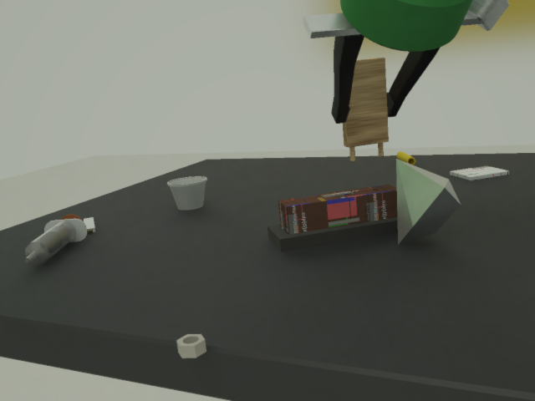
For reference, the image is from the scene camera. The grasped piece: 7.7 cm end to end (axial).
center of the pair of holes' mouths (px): x=361, y=191
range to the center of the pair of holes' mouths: 48.1 cm
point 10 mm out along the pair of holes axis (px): x=360, y=179
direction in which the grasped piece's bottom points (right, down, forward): [0.09, 0.97, 0.25]
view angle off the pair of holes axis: 77°
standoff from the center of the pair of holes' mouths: 25.5 mm
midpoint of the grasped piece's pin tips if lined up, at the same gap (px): x=359, y=160
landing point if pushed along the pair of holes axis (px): x=368, y=190
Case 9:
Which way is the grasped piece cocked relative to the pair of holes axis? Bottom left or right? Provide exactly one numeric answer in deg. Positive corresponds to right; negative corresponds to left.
0
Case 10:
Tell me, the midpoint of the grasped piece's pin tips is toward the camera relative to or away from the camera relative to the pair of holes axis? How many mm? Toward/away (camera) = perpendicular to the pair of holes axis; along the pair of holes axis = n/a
Hard to tell from this view: somewhere between 2.0 mm toward and 14.0 mm away. I'd look again from closer, or from another side.
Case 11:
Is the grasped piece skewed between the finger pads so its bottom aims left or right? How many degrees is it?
0°
